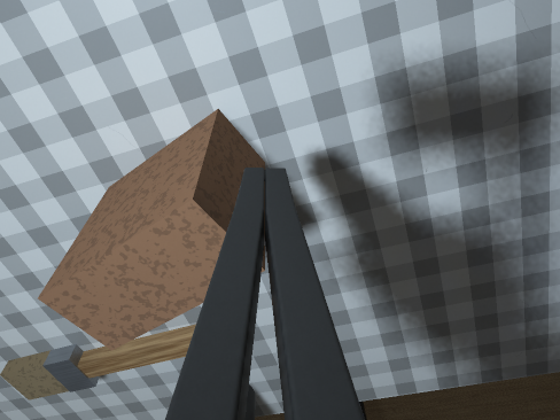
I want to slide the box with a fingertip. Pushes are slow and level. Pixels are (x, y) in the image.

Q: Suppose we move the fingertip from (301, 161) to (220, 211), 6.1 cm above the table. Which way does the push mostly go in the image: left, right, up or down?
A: left

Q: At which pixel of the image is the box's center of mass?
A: (169, 219)

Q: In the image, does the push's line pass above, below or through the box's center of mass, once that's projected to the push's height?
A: Through it

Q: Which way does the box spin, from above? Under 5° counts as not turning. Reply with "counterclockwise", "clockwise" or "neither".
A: neither
